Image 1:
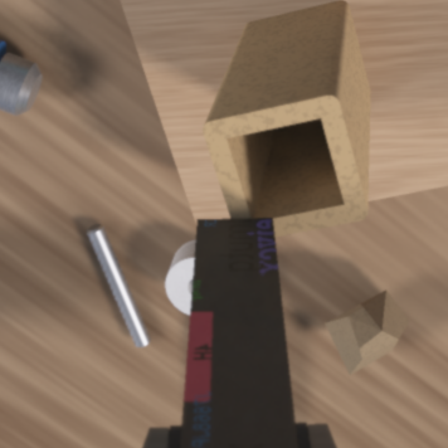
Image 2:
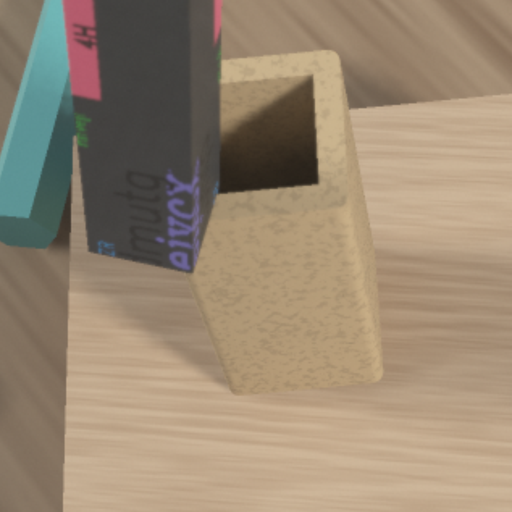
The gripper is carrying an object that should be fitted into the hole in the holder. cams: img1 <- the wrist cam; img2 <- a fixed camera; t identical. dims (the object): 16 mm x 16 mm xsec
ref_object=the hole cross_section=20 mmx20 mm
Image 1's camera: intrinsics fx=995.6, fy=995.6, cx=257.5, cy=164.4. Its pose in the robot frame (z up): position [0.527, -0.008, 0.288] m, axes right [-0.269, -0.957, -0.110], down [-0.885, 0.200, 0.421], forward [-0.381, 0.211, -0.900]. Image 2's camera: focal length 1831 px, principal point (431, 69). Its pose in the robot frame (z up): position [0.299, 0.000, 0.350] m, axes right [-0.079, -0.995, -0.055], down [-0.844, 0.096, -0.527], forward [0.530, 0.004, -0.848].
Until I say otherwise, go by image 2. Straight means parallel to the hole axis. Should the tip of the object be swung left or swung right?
It should be swung right.

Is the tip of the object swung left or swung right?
It's swung left.

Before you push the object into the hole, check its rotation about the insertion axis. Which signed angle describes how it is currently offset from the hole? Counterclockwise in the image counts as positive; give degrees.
-15.0°

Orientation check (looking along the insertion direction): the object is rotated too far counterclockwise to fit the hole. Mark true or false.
False

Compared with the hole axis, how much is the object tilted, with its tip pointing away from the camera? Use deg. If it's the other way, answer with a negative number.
-0.6

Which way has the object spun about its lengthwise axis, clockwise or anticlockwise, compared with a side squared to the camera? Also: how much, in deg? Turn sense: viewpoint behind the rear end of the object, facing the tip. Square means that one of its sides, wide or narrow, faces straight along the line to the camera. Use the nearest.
Clockwise, 17.5 degrees

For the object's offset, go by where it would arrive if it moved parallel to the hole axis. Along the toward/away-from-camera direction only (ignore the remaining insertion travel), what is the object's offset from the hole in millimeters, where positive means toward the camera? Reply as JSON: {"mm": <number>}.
{"mm": 10.4}

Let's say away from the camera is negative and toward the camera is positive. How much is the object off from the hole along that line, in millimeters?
+10.4 mm
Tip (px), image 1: (235, 252)
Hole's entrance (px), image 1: (286, 171)
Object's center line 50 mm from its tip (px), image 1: (237, 379)
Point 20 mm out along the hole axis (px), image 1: (277, 217)
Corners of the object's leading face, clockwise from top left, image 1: (197, 218), (273, 217), (273, 285), (199, 287)
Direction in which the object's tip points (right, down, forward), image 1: [-0.03, -0.34, 0.94]
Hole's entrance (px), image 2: (252, 134)
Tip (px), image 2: (155, 218)
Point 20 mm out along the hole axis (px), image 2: (234, 67)
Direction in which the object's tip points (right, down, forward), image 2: [-0.10, 0.58, 0.81]
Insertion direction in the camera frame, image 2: [0.05, 0.53, 0.85]
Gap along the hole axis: 3.0 mm
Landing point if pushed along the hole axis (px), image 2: (158, 227)
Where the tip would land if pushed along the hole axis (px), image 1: (237, 245)

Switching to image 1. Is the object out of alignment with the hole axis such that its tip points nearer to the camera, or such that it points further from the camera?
Further

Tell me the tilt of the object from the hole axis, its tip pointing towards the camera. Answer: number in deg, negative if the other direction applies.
-7.0
